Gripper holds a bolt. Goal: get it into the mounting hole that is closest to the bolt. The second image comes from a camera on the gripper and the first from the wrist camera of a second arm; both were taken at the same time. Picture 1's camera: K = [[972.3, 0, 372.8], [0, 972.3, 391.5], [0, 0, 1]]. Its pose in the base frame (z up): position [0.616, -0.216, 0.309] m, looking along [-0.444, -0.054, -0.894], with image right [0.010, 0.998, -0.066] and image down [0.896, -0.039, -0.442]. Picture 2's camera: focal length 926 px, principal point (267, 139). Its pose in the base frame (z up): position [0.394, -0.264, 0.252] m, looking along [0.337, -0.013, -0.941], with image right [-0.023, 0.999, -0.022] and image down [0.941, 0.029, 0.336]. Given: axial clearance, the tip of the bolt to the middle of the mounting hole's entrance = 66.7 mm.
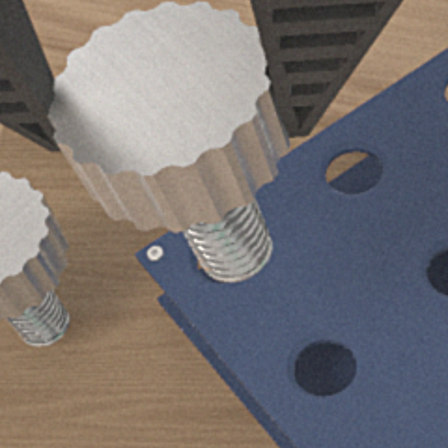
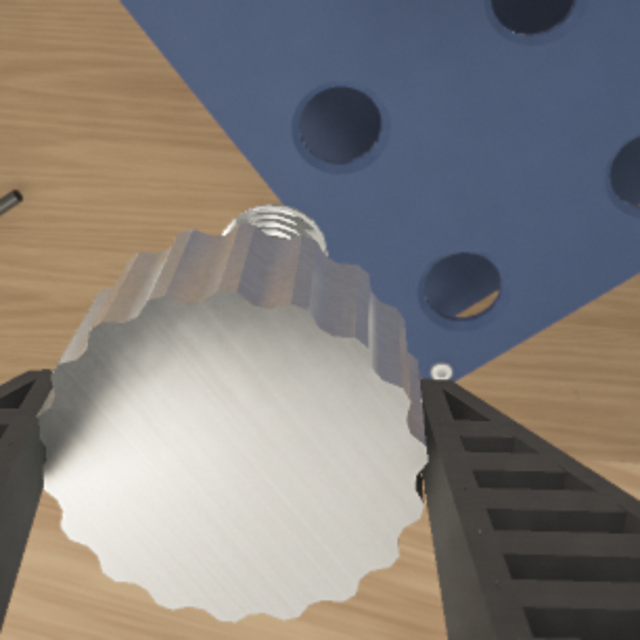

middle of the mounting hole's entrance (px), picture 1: (324, 364)
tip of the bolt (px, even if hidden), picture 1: (236, 252)
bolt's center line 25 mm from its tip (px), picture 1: (208, 191)
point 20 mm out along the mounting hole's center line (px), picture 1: (316, 333)
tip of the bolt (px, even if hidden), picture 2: (274, 251)
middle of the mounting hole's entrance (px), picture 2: (340, 128)
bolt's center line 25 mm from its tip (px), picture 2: (259, 320)
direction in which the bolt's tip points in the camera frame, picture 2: [0.10, -0.32, 0.94]
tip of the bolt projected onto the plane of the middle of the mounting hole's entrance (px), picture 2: (278, 131)
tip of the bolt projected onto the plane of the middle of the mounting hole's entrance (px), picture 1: (276, 370)

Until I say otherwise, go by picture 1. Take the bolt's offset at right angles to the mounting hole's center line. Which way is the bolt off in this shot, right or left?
It's off to the left.

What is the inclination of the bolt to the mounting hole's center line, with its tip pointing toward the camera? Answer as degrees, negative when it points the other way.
+2

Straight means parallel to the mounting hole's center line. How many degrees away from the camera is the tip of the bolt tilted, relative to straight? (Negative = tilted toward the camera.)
-2°

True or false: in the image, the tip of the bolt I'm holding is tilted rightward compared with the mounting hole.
True

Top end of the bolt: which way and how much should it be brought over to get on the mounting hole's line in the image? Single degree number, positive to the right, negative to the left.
4°
